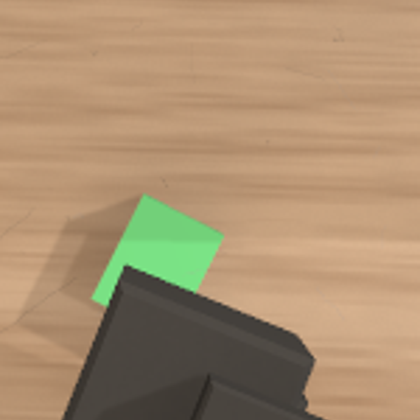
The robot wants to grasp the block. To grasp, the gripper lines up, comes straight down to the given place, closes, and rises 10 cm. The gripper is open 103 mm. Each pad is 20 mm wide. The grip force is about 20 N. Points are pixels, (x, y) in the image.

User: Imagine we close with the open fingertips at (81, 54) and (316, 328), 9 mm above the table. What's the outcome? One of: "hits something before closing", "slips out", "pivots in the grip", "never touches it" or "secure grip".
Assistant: slips out
